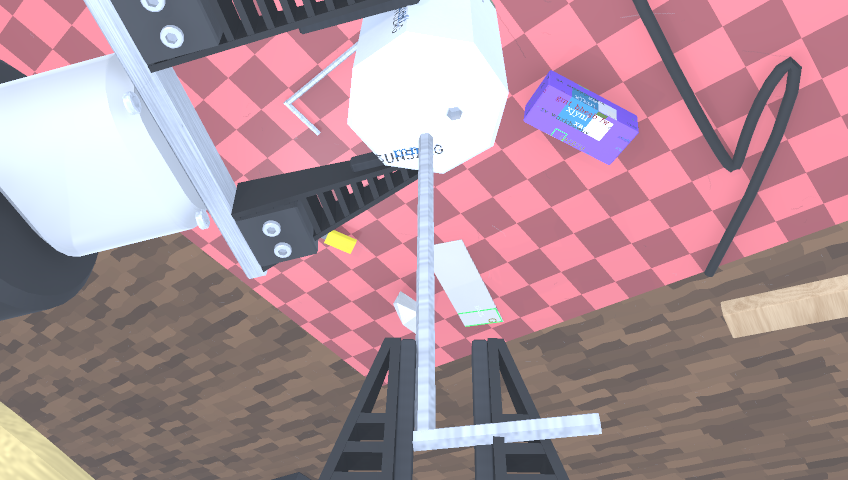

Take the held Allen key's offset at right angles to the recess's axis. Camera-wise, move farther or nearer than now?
Nearer
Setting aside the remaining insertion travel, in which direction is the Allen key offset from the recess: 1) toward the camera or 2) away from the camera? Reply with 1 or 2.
2
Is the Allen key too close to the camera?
No.
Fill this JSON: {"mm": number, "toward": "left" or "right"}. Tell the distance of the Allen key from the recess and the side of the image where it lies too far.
{"mm": 6, "toward": "left"}
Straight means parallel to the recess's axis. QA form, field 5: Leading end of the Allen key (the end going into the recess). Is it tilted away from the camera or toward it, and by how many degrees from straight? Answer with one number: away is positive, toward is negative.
-4°
